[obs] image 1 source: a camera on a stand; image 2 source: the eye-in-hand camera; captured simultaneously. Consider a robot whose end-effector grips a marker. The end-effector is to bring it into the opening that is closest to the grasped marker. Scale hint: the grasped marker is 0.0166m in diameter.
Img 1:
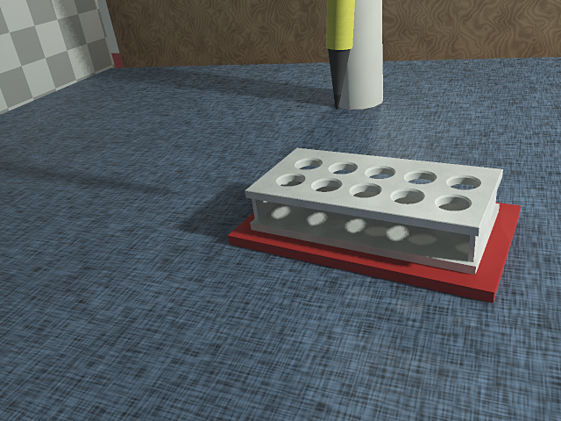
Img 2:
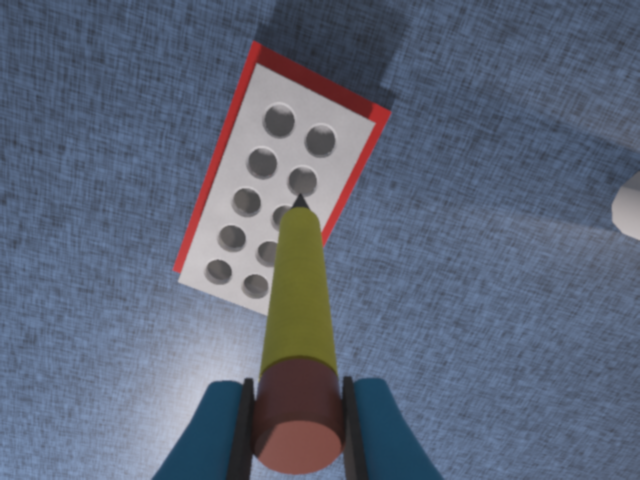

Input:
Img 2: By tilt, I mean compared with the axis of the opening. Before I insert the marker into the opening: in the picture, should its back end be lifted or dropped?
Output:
Lifted

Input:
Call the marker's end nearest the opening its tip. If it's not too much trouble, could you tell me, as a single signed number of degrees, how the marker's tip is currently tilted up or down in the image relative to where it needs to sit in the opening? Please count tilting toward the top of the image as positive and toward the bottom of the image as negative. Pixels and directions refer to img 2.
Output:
+6°

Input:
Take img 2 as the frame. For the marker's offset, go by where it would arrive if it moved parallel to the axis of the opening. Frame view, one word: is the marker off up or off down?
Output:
up

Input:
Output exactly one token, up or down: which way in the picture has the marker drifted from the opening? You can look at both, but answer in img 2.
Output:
up

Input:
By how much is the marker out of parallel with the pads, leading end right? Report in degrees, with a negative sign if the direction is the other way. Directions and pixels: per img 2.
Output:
0
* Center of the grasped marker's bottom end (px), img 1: [336, 108]
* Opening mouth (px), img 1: [343, 167]
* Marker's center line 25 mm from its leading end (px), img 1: [338, 70]
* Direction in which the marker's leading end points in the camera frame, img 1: [0.01, 0.88, 0.47]
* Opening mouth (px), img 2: [302, 181]
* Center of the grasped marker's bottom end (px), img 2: [300, 194]
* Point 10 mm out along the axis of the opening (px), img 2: [302, 184]
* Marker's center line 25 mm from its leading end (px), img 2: [300, 212]
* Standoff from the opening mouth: 43.1 mm
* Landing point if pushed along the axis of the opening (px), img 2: [302, 178]
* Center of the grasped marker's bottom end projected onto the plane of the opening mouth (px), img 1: [340, 168]
